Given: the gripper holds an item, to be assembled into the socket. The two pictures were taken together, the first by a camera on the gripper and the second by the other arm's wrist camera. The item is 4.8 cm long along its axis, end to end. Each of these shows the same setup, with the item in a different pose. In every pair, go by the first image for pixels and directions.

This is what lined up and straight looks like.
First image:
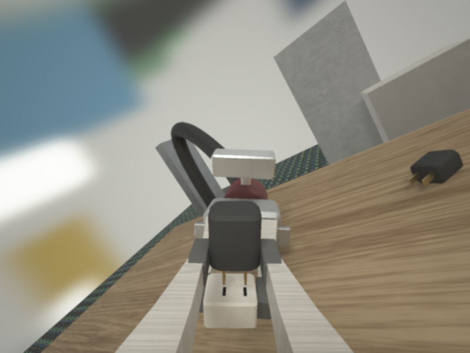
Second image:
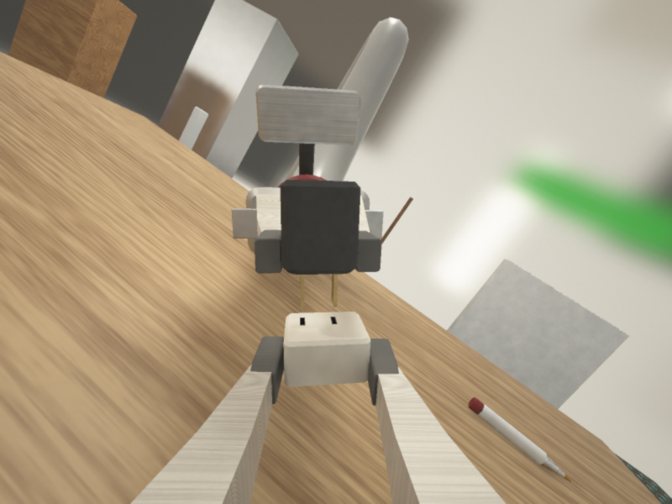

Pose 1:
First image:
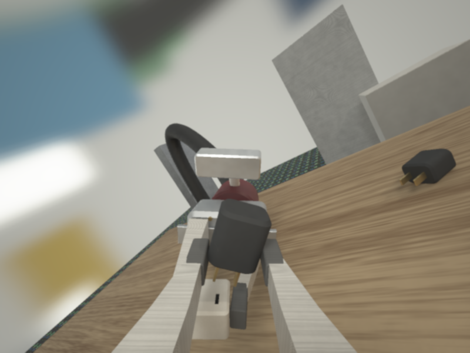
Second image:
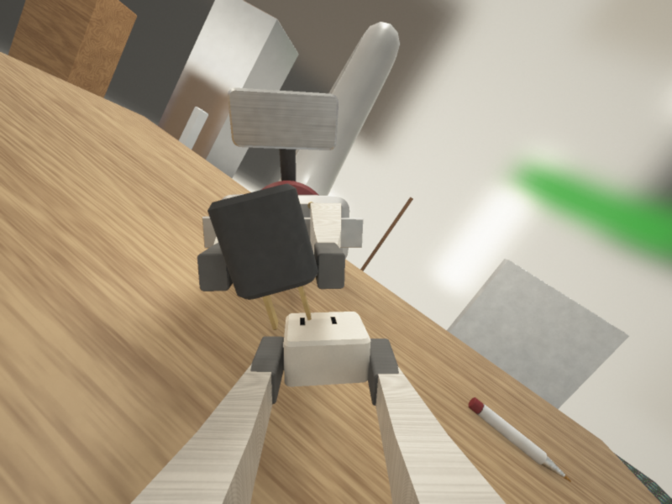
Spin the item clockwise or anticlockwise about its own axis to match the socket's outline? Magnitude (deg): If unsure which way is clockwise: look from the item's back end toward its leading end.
0 deg
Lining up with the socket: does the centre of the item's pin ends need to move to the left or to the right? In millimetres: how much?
Left, 11.0 mm
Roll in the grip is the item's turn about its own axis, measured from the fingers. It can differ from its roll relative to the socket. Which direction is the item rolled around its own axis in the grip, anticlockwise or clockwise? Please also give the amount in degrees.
0 deg
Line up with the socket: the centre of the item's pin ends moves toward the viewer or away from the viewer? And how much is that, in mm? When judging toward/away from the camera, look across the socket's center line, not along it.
Toward, 7.6 mm
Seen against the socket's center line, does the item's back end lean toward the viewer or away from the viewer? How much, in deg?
Toward, 2 deg
